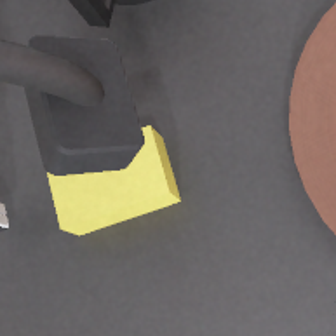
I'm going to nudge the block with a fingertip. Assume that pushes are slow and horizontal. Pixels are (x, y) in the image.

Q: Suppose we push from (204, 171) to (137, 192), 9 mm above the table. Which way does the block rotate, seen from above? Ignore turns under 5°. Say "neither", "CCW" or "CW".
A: CW
